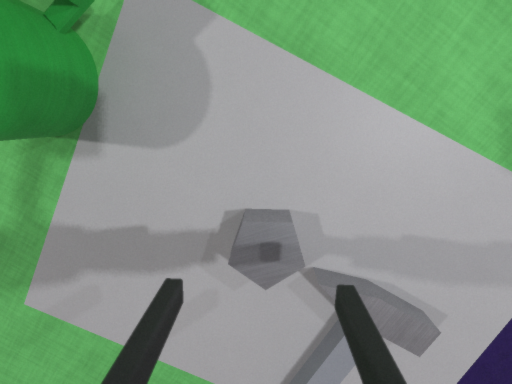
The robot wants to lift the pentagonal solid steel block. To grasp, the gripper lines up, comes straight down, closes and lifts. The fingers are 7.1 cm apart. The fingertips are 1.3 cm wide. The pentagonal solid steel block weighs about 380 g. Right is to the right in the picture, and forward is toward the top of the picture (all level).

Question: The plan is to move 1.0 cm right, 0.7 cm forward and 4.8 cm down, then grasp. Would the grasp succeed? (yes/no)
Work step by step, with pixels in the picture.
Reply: Open fingertips: (219, 236) and (333, 240)
Their height above the table: 3.6 cm
Way in: clear.
Between the pads: nothing. They close 0.8 cm short of it.
Answer: no

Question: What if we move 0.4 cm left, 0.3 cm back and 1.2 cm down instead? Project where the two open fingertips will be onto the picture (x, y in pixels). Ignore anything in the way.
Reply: (183, 282) and (321, 287)
